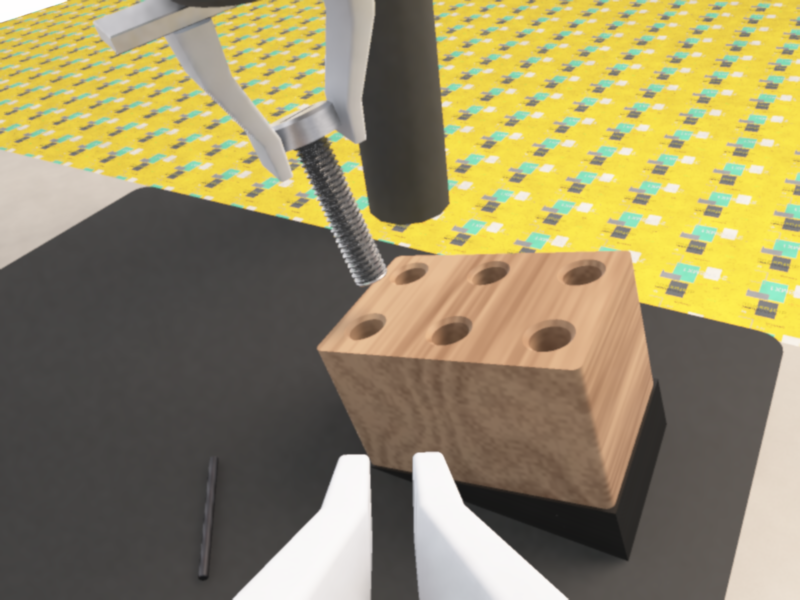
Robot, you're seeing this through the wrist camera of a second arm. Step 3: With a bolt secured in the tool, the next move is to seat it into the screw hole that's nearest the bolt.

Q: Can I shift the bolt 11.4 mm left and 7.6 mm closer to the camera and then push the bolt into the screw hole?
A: Not yet. Swing the bolt's tail end 2.6° right and 7.0° closer to the camera, pivoting on its leading end. Then make that move, and guide it straight in.
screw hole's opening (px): [365, 326]
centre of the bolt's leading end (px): [372, 278]
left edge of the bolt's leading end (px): [357, 284]
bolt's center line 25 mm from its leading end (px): [350, 229]
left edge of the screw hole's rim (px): [348, 333]
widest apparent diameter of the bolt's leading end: 32 px
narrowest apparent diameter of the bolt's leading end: 10 px
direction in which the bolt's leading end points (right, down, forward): [0.38, 0.85, 0.38]
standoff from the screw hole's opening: 17.7 mm
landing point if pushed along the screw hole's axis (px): [384, 309]
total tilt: 7.5°
